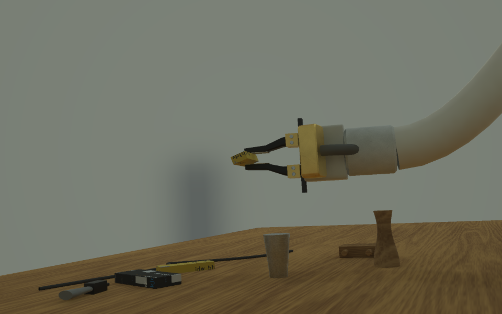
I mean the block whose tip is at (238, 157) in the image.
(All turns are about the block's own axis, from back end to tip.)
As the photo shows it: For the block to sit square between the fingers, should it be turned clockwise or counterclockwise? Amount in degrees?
clockwise, 19.8°
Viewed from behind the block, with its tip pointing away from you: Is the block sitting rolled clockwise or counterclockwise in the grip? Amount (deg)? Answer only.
clockwise, 19.8°
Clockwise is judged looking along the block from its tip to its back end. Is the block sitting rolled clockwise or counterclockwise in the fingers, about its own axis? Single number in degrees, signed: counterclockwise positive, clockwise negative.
+19.8
